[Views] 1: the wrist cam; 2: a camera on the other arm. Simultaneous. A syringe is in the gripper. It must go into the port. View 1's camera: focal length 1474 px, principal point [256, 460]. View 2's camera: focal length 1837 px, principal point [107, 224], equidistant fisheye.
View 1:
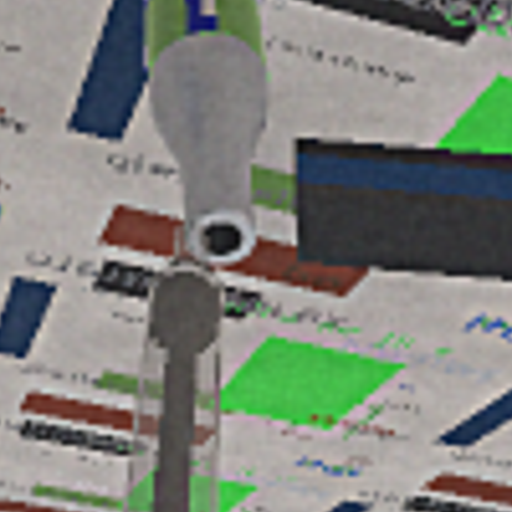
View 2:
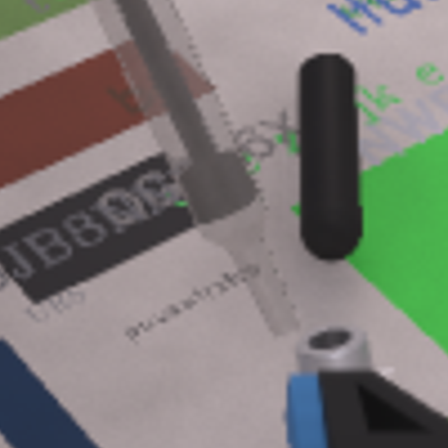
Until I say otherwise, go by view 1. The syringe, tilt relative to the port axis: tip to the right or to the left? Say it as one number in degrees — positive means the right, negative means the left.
3

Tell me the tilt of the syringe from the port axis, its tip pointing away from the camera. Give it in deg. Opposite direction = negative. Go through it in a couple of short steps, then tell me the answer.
If it were straight, the syringe would be seen about 39° from end-on
It's seen about 27° from end-on
Its rear end leans 39 - 27 = 12° nearer to the camera, so its tip points further from the camera
=> 12

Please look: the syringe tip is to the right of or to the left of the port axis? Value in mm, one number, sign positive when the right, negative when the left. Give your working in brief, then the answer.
Tip at [191, 233], port at [220, 238]
Gap along the axis ≈ 2.9 mm
Pushed straight in, it lands at [190, 219]
Its miss has a component of 28.8 px to the left
Scale that way ≈ 7.63 px/mm
Offset = 28.8 / 7.63 = 3.8 mm
=> -3.8

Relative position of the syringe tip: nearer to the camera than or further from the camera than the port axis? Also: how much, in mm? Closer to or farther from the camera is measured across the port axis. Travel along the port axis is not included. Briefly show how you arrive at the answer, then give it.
View 1: tip at [191, 233], port at [220, 238]
View 2: tip at [286, 329], port at [330, 339]
Let g be the gap along the axis, d the offset away from view 1's camera, and s the offset to the right in view 1
s ≈ -3.8 mm
In view 1 it looks -1.0 mm out along the axis: 0.64 g + 0.77 d + 0.01 s = -1.0
In view 2 it looks 2.4 mm out along the axis: 0.91 g - 0.26 d + 0.32 s = 2.4
Solving: g = 2.9 mm, d = -3.7 mm
=> nearer, 3.7 mm

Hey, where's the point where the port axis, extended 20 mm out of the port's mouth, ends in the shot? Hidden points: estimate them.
[229, 343]

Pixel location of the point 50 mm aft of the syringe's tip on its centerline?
[174, 459]

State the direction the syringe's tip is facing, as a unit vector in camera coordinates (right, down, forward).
[0.00, -0.58, 0.81]

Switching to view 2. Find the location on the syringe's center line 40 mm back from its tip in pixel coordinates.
[151, 44]

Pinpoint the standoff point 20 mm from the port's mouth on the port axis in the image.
[298, 194]

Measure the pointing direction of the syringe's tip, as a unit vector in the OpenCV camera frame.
[0.43, 0.88, 0.22]

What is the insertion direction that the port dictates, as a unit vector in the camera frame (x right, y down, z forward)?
[0.24, 0.91, 0.33]

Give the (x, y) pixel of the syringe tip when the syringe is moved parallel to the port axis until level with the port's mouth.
[290, 350]

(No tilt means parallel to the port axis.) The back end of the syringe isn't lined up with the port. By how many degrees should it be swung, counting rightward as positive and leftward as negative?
+12°

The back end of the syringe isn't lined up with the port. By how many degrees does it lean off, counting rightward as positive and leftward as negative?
-12°

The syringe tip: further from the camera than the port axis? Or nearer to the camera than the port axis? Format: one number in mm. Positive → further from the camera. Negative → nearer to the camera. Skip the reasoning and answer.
-0.6
